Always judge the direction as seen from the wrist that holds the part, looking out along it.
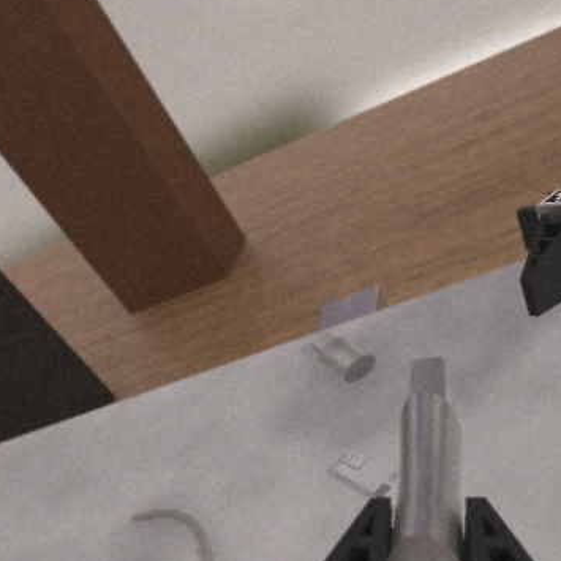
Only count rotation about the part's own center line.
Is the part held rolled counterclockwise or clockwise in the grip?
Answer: Counterclockwise
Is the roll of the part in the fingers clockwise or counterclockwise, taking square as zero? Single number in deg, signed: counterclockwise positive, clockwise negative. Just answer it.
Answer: 10
